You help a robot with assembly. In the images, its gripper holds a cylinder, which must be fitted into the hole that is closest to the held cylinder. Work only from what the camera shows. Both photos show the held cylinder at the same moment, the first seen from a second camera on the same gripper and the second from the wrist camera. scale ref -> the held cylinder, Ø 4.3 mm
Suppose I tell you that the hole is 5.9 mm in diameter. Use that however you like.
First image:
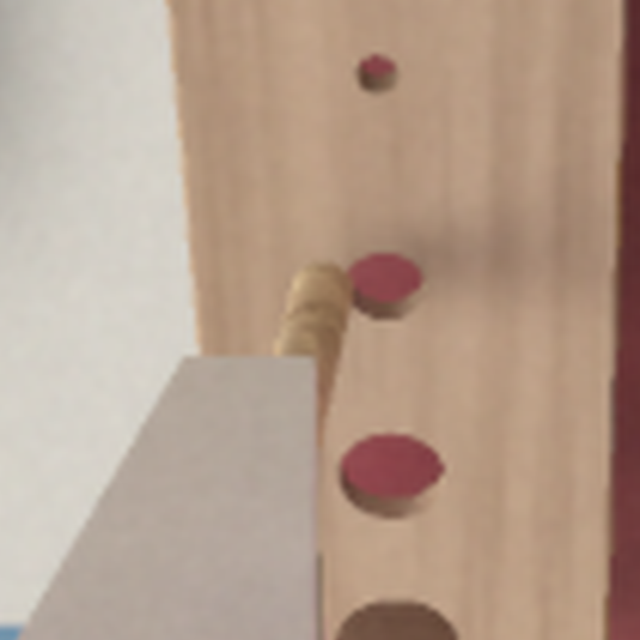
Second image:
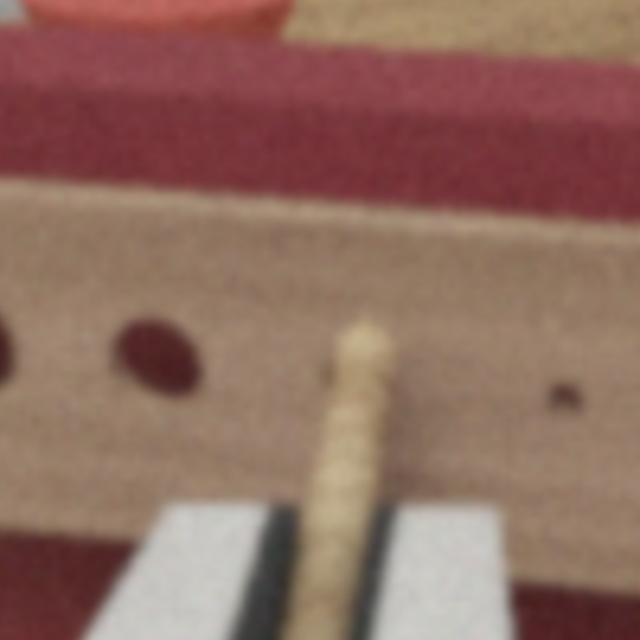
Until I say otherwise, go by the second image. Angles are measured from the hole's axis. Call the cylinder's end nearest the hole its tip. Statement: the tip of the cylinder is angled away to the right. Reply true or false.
false

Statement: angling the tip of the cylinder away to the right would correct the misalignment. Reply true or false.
true

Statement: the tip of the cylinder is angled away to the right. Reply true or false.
false

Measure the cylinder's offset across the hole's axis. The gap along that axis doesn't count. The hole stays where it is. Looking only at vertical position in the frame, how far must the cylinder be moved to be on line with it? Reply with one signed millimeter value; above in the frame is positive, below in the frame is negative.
-4 mm

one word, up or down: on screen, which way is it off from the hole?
up

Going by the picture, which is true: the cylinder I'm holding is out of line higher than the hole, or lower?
higher

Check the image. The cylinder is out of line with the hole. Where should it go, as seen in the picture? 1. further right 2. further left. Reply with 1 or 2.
2

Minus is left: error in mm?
2 mm
